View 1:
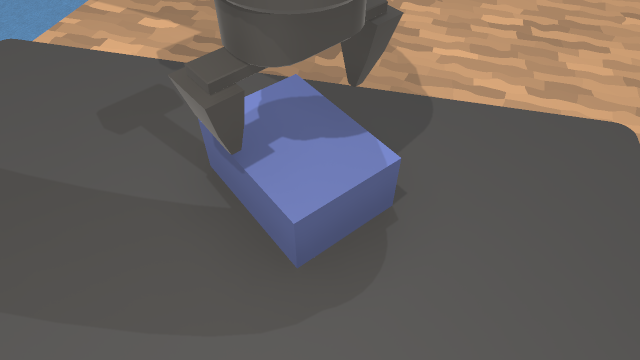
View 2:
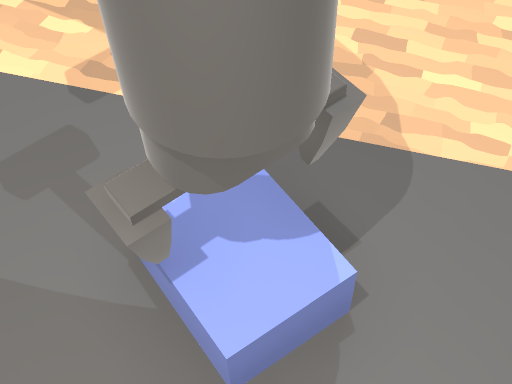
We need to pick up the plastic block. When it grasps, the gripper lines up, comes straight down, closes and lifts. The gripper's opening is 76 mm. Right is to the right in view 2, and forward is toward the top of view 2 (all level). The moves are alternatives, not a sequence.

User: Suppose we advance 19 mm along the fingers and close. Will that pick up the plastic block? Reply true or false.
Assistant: false

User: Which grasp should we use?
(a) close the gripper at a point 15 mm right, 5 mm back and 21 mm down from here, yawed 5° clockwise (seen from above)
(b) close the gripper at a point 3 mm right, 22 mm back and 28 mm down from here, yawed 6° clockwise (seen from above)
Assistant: (b)

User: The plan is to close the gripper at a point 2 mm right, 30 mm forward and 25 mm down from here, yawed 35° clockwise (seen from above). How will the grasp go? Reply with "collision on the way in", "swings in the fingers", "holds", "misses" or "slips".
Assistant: slips

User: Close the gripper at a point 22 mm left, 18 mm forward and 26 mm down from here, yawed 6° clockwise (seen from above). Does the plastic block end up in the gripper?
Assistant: Yes

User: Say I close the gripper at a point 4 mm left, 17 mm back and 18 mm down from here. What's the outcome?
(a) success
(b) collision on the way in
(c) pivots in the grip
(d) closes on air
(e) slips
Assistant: a

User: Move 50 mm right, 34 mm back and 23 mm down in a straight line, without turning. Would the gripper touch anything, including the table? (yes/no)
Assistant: yes

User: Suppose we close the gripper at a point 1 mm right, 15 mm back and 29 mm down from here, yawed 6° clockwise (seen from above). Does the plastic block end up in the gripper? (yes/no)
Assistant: yes

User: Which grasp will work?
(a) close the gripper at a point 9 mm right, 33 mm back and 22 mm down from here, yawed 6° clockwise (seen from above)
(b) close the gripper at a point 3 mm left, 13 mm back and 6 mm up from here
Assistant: (a)

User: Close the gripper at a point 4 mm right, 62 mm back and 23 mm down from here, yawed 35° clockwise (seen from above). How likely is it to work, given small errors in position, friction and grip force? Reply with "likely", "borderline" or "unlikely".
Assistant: unlikely

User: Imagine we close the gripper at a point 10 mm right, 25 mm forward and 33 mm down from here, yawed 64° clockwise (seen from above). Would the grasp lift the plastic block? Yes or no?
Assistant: No
